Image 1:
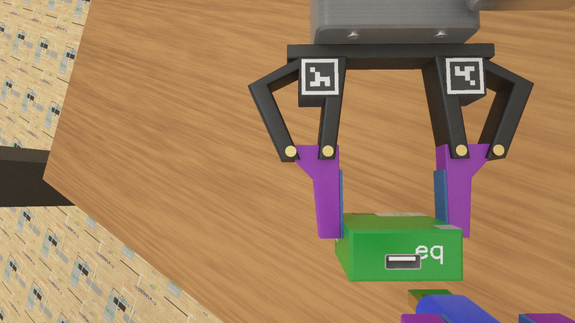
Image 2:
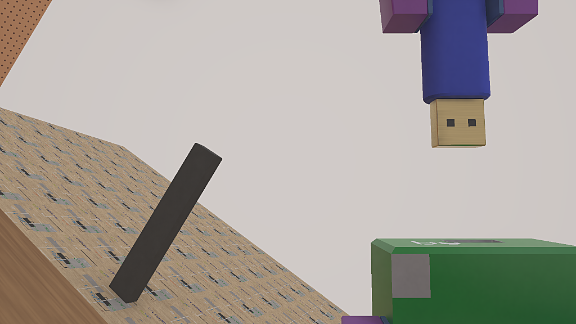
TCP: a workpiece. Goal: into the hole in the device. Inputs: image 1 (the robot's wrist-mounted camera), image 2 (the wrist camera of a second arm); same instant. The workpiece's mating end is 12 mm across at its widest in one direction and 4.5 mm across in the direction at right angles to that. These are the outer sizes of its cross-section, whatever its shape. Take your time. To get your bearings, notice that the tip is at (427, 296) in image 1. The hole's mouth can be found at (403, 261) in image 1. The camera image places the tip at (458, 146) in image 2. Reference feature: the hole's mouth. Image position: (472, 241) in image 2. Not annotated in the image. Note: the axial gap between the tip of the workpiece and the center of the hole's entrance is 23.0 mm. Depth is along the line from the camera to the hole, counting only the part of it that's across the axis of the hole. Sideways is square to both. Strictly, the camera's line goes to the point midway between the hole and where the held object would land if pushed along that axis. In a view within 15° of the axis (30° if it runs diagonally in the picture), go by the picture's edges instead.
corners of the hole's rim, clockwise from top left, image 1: (385, 255), (419, 255), (420, 268), (386, 268)
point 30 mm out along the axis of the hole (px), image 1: (435, 290)
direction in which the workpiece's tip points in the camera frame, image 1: [0.00, 0.00, 1.00]
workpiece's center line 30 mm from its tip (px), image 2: (452, 32)
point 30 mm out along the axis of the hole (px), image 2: (466, 116)
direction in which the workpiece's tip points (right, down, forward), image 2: [0.01, 1.00, -0.09]
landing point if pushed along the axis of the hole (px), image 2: (462, 239)
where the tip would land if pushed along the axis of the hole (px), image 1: (403, 273)

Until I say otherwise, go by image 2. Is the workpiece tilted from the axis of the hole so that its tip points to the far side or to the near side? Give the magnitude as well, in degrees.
0°

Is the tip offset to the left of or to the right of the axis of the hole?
left

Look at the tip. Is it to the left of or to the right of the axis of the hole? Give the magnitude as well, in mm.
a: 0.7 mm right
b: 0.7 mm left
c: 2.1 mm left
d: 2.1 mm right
c

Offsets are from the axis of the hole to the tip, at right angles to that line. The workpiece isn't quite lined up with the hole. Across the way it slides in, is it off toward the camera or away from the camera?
away

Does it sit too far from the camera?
Yes.

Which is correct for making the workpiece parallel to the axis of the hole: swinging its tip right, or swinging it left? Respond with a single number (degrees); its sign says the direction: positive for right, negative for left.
0
